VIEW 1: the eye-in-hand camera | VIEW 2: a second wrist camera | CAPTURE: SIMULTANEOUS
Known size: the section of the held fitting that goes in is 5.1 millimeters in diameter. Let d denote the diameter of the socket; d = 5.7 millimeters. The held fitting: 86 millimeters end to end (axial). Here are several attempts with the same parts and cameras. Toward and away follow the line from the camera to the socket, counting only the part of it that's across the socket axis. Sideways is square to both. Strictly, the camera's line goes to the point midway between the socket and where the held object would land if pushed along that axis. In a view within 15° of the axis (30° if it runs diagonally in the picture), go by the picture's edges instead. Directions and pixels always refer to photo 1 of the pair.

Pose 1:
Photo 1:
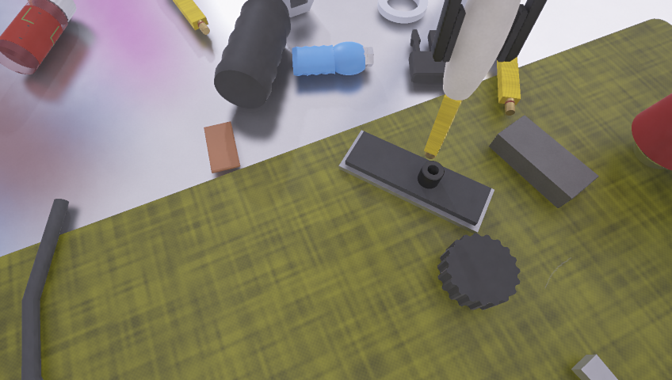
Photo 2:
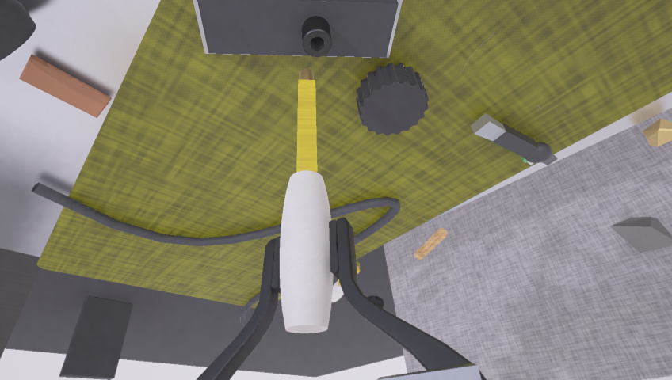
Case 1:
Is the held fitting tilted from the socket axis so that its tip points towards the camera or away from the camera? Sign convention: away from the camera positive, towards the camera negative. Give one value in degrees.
5
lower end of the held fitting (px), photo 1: [430, 154]
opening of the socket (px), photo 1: [433, 169]

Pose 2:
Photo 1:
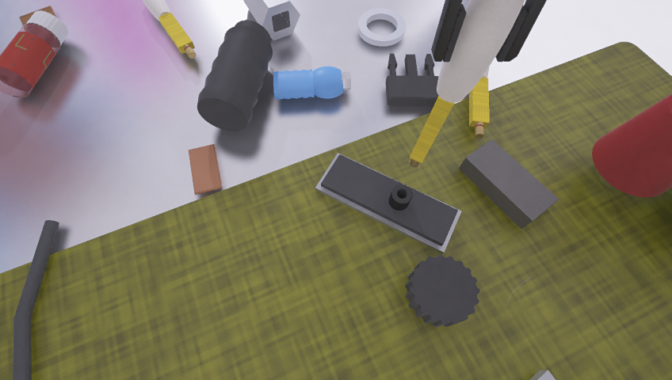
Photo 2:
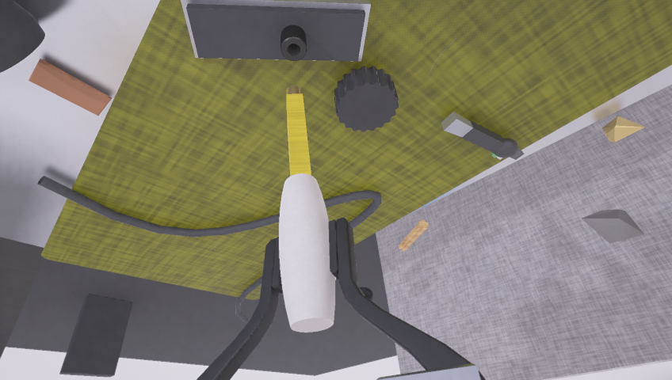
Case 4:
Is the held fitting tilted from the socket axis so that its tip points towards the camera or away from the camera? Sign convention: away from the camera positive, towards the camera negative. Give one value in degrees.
-2
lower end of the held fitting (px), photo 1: [414, 162]
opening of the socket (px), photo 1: [402, 193]

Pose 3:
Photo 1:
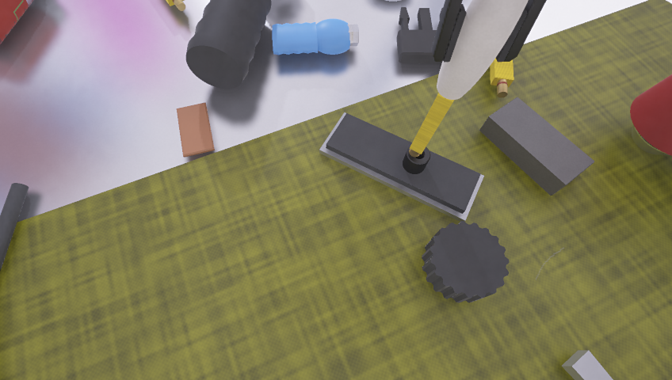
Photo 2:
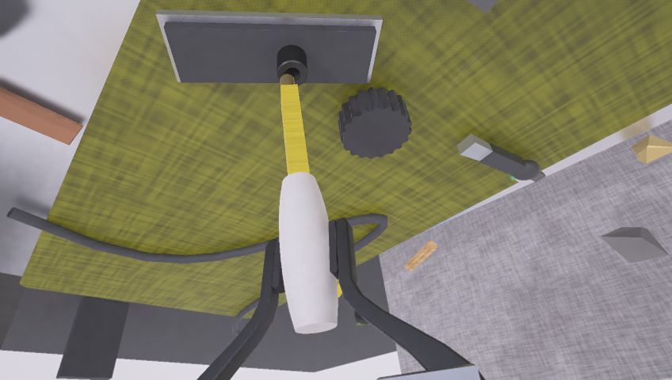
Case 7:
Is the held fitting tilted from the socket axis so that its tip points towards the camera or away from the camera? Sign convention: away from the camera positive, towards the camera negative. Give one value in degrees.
2
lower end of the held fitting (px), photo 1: [414, 152]
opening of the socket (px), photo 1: [418, 153]

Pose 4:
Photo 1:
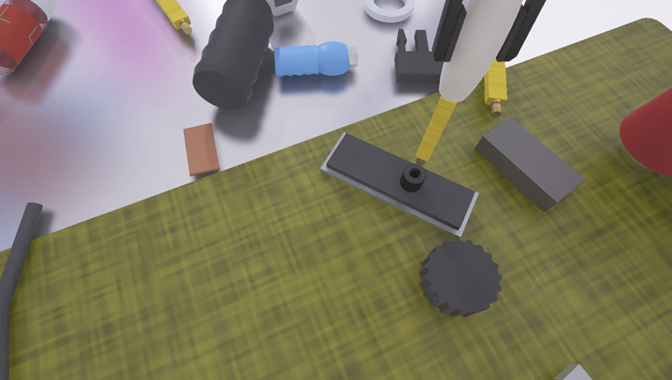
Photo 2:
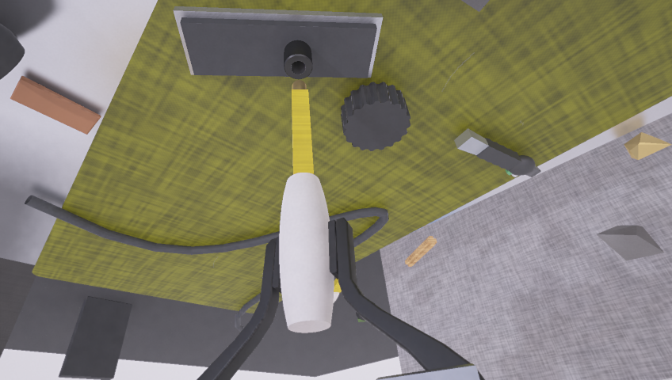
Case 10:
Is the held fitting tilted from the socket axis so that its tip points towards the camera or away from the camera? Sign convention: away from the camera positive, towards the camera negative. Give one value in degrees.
0
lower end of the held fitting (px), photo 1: [420, 161]
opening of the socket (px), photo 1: [415, 173]

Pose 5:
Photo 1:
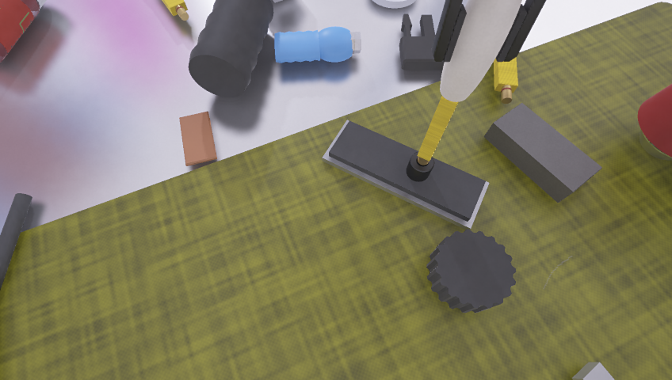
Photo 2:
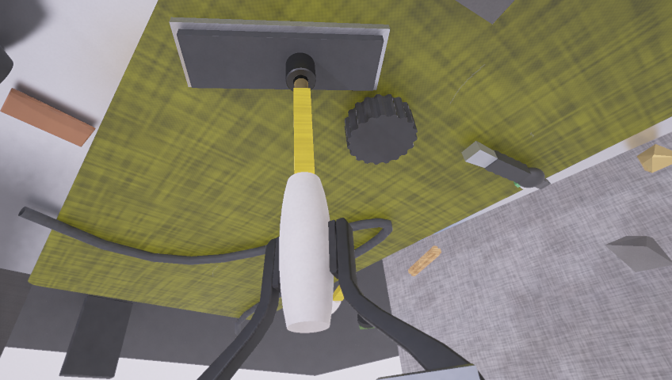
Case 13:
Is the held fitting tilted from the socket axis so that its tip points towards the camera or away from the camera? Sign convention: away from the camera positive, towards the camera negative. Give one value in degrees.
0
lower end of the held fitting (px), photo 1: [422, 160]
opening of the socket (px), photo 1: [422, 161]

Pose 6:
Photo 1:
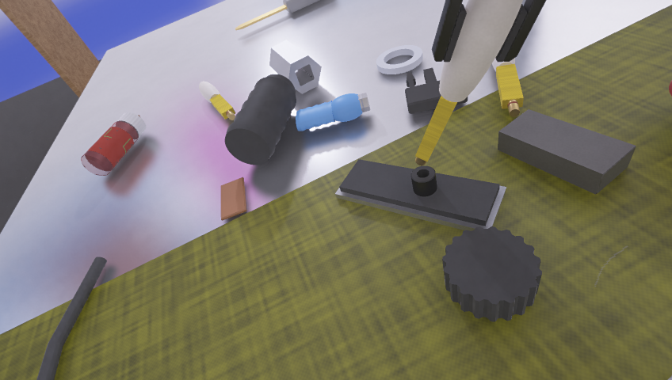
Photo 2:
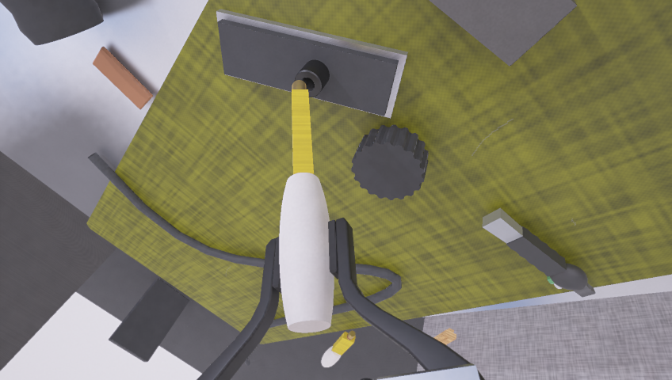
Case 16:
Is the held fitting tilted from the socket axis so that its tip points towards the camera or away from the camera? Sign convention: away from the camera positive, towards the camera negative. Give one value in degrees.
18
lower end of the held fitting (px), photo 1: [420, 161]
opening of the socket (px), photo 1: [423, 173]
